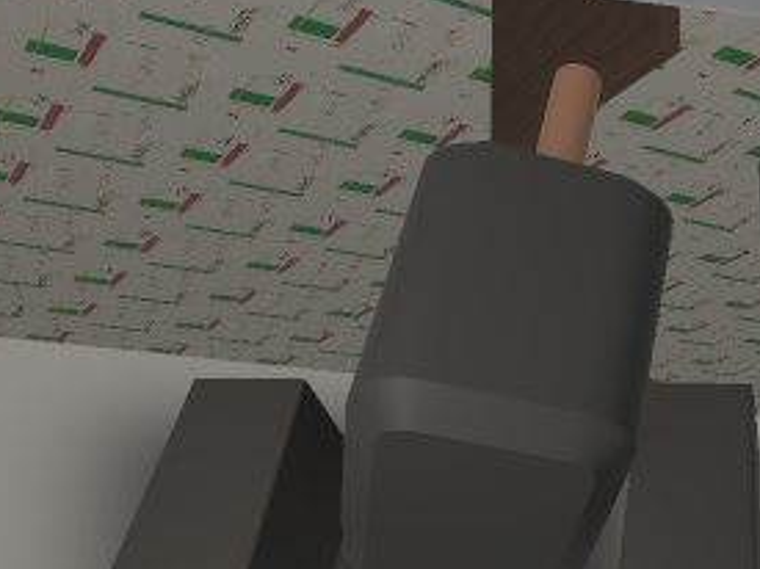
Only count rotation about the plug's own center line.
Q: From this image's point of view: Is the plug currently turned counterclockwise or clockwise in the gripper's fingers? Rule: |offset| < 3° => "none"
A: clockwise

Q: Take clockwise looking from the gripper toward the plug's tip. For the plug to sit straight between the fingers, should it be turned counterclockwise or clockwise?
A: counterclockwise

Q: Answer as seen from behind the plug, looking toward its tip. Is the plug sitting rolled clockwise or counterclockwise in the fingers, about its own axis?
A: clockwise
